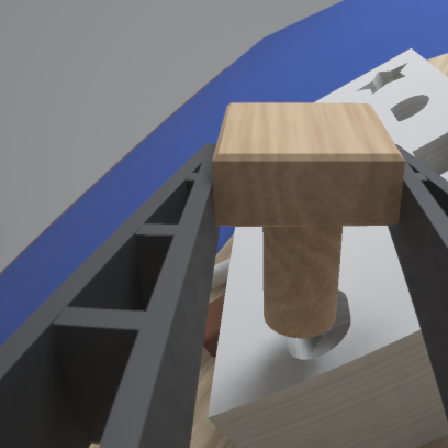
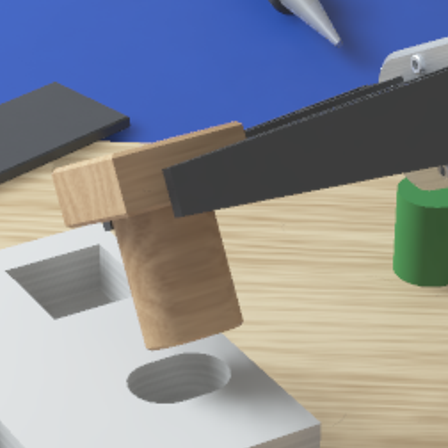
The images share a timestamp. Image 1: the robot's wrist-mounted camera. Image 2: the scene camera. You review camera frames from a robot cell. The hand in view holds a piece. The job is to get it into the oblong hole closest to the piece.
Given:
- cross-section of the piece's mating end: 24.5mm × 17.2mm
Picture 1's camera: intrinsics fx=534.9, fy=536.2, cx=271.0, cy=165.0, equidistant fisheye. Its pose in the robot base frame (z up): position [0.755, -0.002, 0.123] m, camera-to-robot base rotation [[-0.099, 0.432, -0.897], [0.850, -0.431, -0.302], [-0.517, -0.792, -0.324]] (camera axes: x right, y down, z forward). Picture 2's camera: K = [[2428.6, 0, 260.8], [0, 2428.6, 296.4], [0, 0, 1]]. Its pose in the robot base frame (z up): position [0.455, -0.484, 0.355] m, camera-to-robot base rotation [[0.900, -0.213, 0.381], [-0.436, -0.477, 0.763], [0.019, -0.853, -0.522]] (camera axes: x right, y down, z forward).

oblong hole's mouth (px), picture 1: (317, 322)
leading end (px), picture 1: (299, 307)
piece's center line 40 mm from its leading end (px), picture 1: (303, 153)
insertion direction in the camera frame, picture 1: [0.52, 0.79, 0.32]
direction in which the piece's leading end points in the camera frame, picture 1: [0.00, 0.92, 0.39]
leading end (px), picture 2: (195, 337)
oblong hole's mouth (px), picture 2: (178, 377)
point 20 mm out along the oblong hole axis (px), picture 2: (178, 305)
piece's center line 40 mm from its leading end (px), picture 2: (151, 171)
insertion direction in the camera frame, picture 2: [-0.02, 0.85, 0.52]
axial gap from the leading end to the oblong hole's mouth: 9.9 mm
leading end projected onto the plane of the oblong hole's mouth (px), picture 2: (195, 373)
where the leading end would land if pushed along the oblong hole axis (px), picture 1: (318, 333)

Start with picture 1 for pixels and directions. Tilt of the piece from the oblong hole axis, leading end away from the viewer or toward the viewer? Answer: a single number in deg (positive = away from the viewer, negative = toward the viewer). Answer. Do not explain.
+11

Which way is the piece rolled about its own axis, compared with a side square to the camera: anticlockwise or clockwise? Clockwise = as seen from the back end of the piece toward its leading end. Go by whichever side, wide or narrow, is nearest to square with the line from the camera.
anticlockwise

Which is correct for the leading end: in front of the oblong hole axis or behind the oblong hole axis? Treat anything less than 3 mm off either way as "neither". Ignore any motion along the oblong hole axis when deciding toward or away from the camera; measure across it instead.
in front

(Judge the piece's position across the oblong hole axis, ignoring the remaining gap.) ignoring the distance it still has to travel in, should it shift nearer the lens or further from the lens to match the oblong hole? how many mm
further from the lens, 4.2 mm

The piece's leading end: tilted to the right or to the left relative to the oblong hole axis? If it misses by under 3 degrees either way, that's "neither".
left

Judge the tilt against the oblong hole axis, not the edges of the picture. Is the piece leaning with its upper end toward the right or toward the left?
Its upper end is leaning toward the right.
